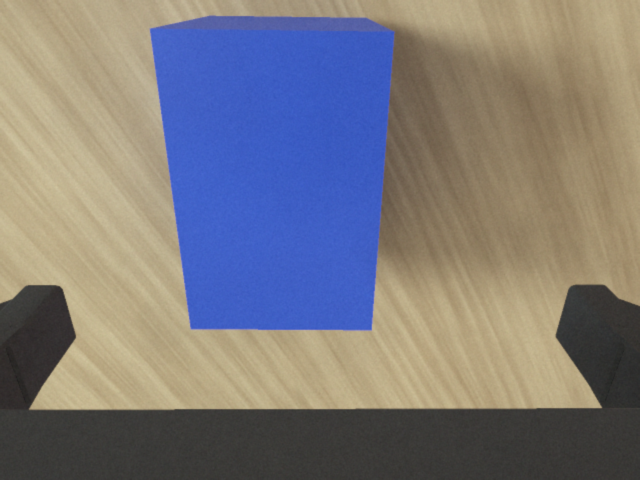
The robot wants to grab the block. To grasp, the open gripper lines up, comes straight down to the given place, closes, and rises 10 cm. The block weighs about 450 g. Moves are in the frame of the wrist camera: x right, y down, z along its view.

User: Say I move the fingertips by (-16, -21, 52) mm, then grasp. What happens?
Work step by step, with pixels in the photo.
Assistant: Open fingertips: (106, 218) and (421, 218)
Their height above the table: 84 mm
Way in: clear.
Between the pads: nothing. They close 4 mm short of it.
Answer: The fingers miss it, and close on air.
